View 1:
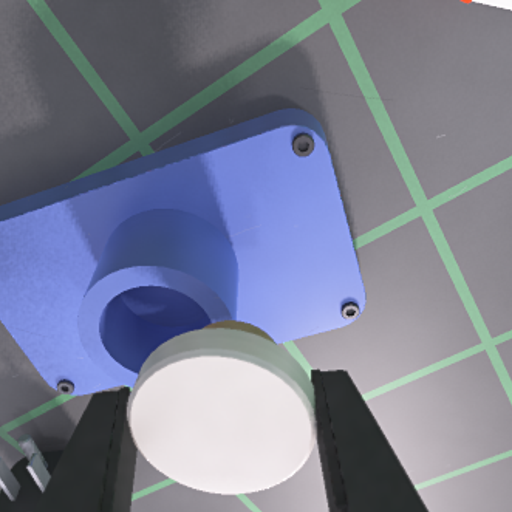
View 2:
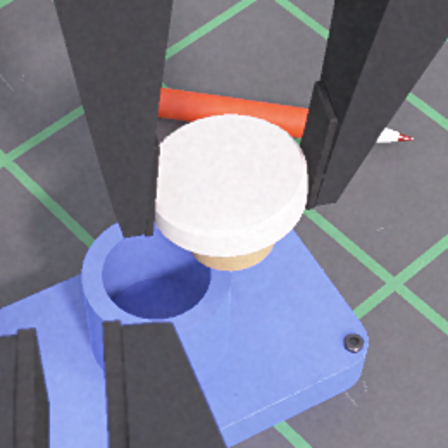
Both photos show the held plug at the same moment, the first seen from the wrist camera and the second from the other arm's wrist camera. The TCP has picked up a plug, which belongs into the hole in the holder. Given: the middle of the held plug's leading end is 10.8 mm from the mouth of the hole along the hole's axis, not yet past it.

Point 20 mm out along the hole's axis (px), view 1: [144, 390]
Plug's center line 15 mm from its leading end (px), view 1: [225, 403]
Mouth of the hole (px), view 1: [157, 334]
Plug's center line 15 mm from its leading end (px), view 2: [227, 195]
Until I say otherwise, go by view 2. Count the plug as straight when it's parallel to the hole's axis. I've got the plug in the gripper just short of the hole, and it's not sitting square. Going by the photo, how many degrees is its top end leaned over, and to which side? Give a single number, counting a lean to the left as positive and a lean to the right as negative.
5.1°
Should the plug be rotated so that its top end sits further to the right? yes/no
yes
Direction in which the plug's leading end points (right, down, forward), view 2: [0.11, 0.57, 0.81]
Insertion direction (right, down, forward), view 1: [0.00, -0.64, 0.77]
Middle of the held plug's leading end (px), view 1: [234, 361]
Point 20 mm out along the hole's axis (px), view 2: [154, 225]
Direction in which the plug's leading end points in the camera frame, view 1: [0.08, -0.58, 0.81]
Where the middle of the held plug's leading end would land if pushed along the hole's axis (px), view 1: [235, 333]
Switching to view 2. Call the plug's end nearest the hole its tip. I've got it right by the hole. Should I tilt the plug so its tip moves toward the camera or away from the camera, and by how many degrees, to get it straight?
Tip away from the camera, 2.9°
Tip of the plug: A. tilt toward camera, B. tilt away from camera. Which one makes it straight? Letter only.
B
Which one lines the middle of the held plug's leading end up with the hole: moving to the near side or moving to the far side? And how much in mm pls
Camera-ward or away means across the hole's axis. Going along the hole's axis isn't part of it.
3.8 mm to the near side
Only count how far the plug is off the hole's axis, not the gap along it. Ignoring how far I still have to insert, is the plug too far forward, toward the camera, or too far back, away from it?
It's too far back.
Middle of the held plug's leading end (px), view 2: [231, 235]
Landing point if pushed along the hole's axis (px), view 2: [230, 260]
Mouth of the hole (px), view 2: [156, 273]
